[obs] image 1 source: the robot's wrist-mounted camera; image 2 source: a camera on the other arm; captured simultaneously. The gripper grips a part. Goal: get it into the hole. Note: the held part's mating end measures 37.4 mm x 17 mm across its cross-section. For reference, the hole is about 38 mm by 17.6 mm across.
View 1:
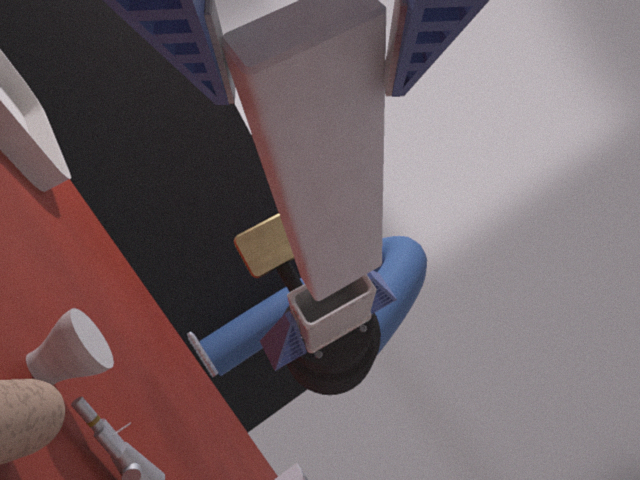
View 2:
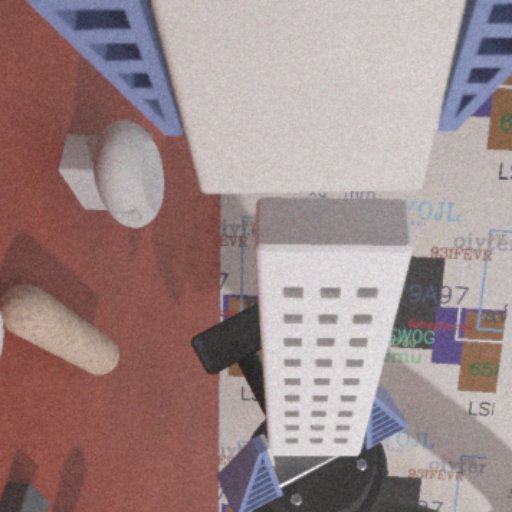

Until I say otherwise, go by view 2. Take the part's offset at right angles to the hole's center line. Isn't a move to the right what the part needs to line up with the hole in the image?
No

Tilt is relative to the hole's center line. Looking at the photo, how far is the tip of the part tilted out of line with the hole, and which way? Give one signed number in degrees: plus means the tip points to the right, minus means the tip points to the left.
2°

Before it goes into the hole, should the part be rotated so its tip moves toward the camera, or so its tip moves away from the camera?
It should be rotated so its tip moves toward the camera.

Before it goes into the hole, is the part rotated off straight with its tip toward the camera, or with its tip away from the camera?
It's rotated with its tip away from the camera.
